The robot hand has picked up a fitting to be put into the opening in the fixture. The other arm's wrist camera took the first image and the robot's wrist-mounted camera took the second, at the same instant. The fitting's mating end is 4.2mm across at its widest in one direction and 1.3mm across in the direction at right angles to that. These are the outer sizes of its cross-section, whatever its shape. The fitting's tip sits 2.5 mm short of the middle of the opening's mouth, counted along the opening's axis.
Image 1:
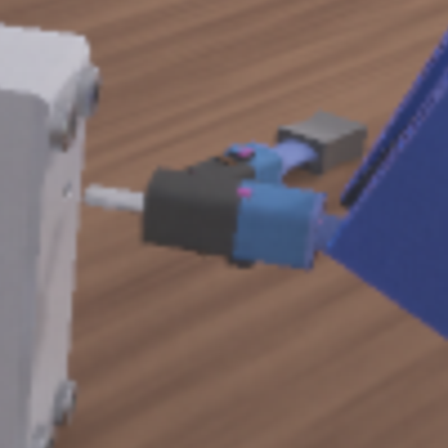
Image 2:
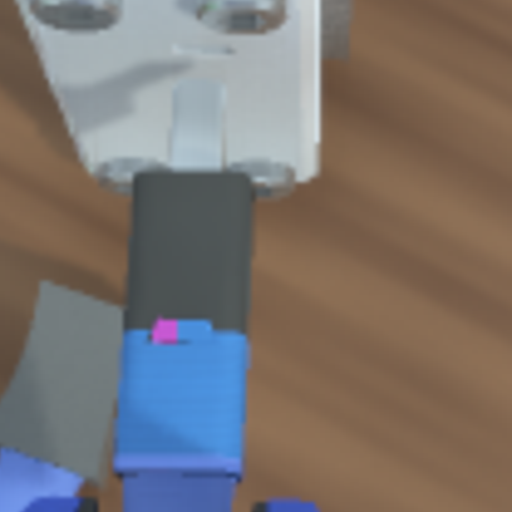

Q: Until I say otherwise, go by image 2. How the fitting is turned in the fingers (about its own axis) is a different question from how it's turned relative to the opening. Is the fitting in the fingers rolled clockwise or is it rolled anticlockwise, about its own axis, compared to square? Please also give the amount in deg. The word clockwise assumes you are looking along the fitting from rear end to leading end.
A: Hard to tell from this view: probably between 23 deg clockwise and 12 deg anticlockwise. A closer look or another angle would help.
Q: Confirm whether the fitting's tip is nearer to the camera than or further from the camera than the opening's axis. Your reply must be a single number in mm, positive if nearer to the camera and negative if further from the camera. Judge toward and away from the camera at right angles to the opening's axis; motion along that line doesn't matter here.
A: 0
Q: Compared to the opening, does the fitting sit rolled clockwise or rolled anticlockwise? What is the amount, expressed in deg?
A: Can't tell exactly from this view: probably between 7 deg clockwise and 28 deg anticlockwise. I'd look again from closer, or from another side.
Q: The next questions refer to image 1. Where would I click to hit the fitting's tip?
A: (86, 194)
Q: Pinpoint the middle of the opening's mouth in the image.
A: (67, 191)
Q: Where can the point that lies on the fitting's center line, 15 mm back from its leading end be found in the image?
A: (203, 213)
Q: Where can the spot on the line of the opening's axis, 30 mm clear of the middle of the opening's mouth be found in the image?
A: (306, 229)
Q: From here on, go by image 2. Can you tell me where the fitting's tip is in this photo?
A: (200, 82)
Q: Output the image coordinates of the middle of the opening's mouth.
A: (202, 51)
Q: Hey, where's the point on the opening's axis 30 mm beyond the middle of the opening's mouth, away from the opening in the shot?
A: (180, 454)
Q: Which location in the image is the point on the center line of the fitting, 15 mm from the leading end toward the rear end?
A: (189, 276)
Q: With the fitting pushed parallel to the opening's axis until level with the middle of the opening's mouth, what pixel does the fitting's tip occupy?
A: (202, 51)
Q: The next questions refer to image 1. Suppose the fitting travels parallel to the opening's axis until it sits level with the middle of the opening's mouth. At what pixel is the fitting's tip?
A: (67, 191)
